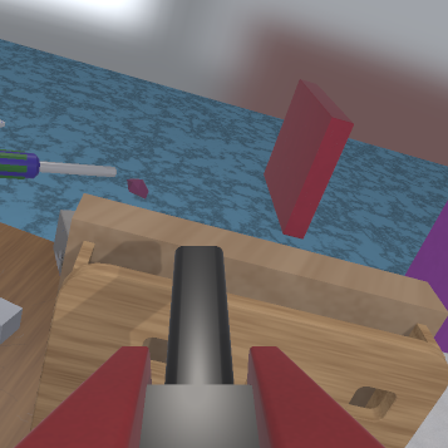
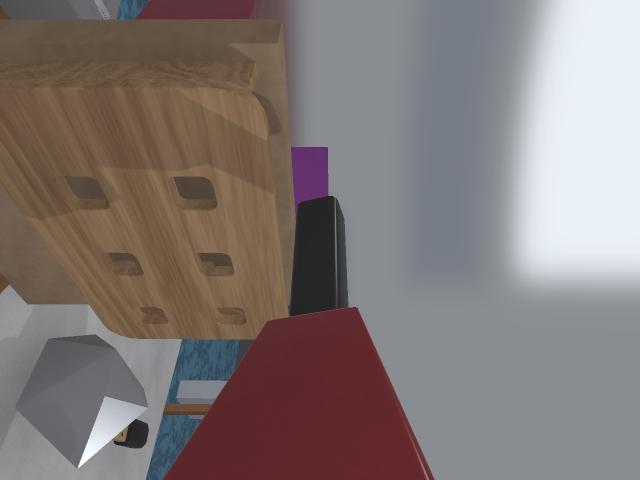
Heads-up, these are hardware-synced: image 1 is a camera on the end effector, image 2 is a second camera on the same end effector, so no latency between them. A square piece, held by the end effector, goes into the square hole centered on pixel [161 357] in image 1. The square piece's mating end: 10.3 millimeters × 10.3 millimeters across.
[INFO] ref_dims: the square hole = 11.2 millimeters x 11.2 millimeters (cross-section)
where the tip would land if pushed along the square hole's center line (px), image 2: (321,195)
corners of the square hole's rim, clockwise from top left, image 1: (145,336), (189,346), (177,377), (135,368)
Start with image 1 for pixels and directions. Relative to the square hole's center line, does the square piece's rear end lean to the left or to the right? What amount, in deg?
0°
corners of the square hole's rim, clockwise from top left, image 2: (165,177), (210,177), (218,210), (176,210)
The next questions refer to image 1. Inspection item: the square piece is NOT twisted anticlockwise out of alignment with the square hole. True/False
False
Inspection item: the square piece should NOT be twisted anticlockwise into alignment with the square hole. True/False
True
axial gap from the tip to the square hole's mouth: 7.1 mm
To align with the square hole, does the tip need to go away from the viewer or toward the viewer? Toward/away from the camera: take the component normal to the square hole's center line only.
away
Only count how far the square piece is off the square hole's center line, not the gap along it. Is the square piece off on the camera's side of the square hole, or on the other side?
the camera's side
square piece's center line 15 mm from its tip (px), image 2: (320,260)
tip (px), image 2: (321,213)
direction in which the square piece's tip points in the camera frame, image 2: [0.01, -0.73, 0.68]
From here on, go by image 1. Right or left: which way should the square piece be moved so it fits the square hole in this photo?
left
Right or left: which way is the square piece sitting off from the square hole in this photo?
right
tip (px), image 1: (199,266)
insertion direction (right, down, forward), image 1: [0.01, -0.46, 0.89]
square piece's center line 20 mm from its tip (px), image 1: (199,326)
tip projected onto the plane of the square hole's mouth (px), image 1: (199,249)
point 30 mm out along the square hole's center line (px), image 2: (161,287)
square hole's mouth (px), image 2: (192,194)
